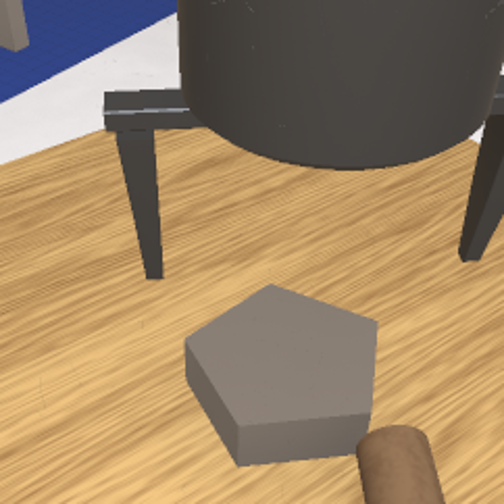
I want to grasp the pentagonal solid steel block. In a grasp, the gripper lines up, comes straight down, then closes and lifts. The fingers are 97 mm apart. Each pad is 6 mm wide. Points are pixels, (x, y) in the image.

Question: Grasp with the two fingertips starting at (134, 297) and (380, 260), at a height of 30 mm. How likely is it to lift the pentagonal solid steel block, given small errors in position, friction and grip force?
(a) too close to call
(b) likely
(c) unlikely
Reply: c
